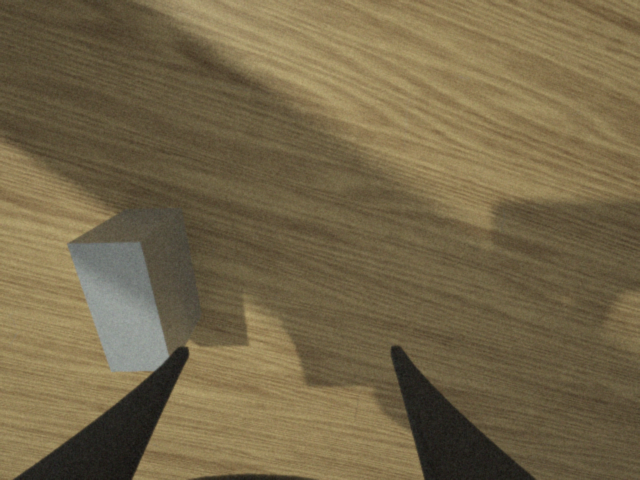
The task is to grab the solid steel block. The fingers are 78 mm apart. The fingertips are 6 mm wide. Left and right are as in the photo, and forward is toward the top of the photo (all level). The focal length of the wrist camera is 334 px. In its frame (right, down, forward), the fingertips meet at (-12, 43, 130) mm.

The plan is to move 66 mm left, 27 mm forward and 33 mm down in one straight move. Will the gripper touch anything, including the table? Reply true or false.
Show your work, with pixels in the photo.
Path of the gripper's tip: (290, 350) to (143, 251)
Height above the table: 53 mm to 20 mm
After 28 mm, a finger hits the solid steel block at (134, 307).
Answer: true
